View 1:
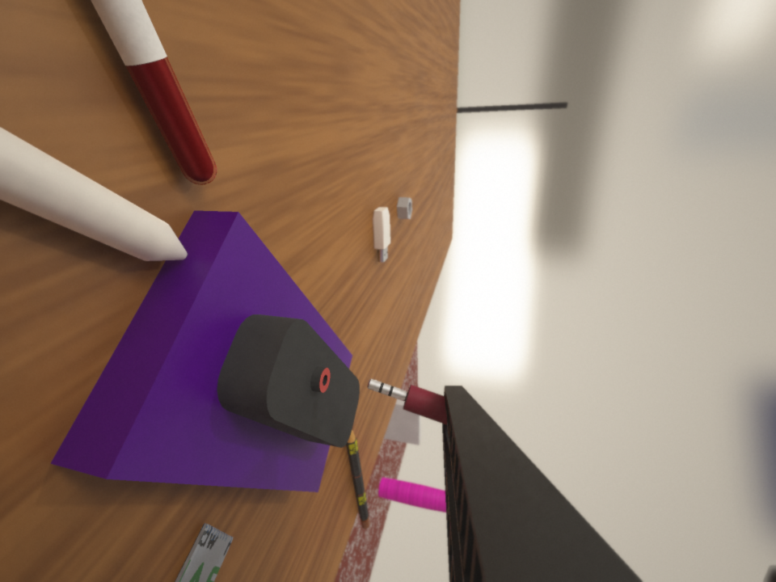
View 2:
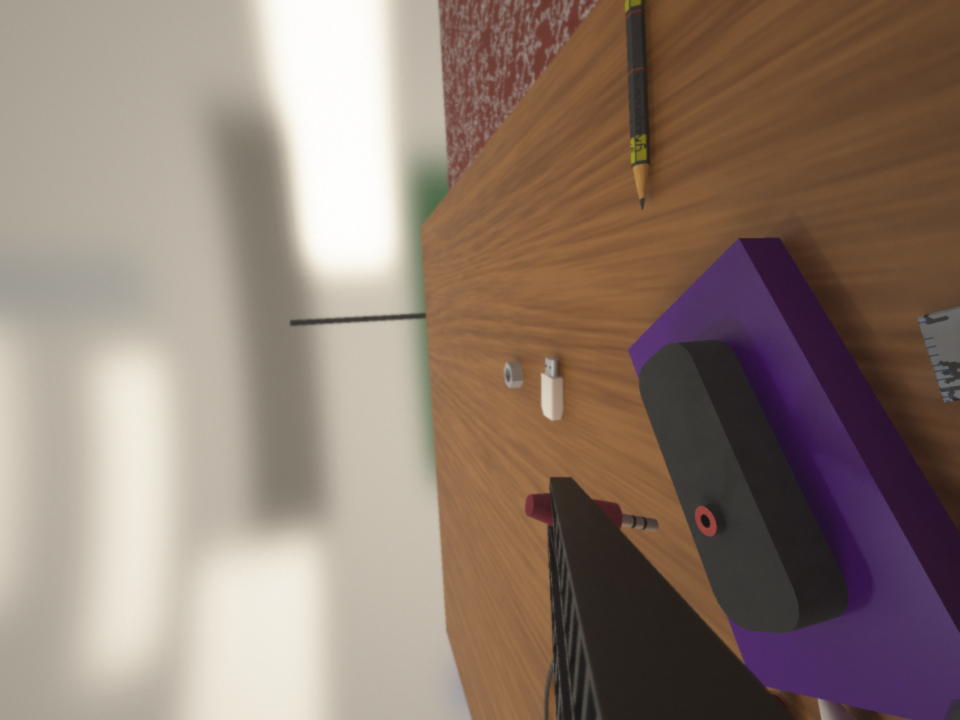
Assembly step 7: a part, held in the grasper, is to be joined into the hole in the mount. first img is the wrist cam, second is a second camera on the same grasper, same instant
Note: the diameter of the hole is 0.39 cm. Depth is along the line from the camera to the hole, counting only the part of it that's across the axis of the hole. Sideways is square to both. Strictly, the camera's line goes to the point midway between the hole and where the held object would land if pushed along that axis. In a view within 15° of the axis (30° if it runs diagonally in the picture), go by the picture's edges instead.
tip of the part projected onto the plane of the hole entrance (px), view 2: [699, 516]
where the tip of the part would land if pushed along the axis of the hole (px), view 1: [327, 376]
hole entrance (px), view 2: [705, 521]
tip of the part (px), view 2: [655, 525]
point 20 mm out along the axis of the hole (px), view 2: [646, 533]
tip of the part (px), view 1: [368, 383]
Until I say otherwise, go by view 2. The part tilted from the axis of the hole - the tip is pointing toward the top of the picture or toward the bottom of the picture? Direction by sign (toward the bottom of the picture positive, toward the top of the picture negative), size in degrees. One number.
16.0
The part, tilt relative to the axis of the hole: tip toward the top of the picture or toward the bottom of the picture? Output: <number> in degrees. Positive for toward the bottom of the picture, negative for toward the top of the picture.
16.0
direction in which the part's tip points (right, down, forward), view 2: [0.95, 0.22, 0.23]
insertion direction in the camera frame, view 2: [0.96, -0.08, 0.26]
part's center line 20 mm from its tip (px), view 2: [594, 515]
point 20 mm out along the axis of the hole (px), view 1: [379, 388]
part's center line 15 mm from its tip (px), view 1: [409, 397]
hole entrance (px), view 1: [324, 380]
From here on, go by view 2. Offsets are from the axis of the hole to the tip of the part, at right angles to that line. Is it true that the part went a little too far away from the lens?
Yes
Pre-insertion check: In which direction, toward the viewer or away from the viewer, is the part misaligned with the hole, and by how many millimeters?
Away from the viewer, 2 mm
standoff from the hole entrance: 15 mm
